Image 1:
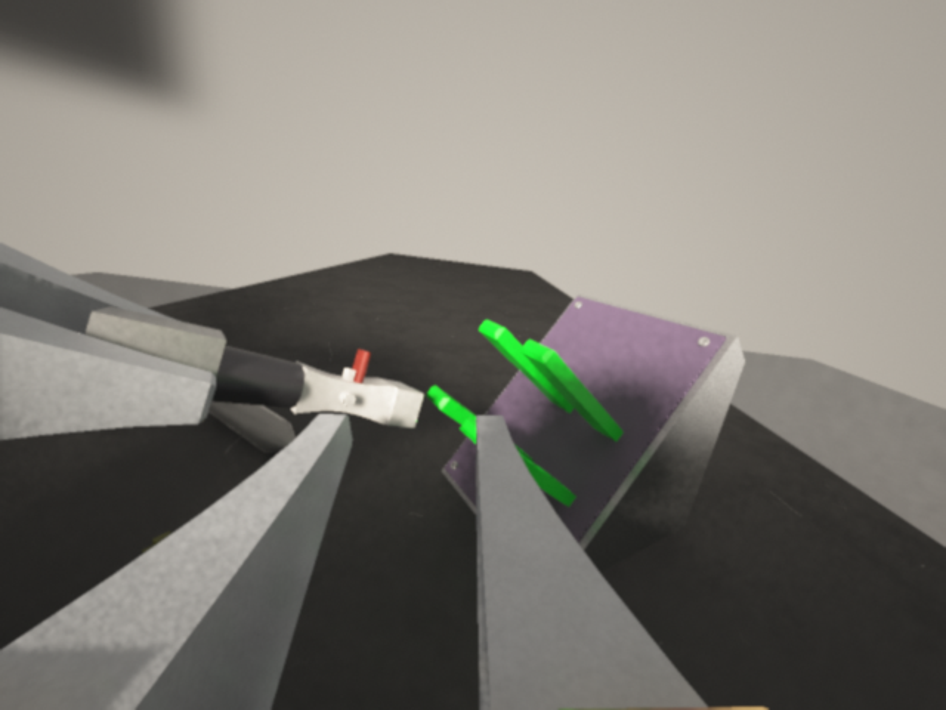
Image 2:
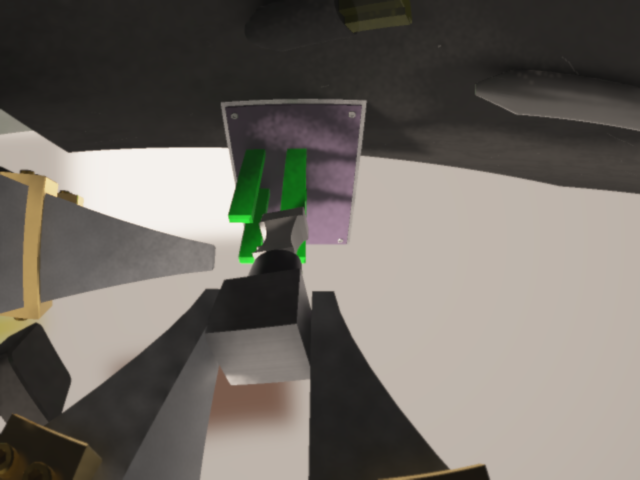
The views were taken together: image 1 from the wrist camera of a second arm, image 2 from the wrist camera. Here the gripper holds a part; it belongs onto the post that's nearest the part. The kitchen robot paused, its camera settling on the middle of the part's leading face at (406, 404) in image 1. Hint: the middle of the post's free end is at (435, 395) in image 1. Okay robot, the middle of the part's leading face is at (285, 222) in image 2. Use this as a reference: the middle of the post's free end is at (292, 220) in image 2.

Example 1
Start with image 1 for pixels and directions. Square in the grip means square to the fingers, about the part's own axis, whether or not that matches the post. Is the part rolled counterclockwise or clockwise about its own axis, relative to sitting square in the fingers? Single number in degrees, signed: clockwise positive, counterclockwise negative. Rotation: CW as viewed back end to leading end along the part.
-11

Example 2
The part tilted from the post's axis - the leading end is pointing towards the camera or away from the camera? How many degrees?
towards, 1 degree

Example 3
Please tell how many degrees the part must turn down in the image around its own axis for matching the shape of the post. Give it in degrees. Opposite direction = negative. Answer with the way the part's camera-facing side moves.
+11

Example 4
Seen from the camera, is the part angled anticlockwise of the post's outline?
Yes

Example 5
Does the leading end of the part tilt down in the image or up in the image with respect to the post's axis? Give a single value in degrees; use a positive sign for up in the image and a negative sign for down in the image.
+20
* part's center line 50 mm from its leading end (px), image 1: (240, 376)
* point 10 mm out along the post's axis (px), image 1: (416, 382)
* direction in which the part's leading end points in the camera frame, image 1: [0.76, 0.22, 0.61]
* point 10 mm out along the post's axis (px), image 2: (291, 235)
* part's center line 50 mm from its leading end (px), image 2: (272, 288)
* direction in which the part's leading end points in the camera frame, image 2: [-0.01, -0.46, 0.89]
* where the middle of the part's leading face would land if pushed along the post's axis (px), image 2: (286, 208)
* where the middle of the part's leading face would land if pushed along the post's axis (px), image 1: (424, 415)
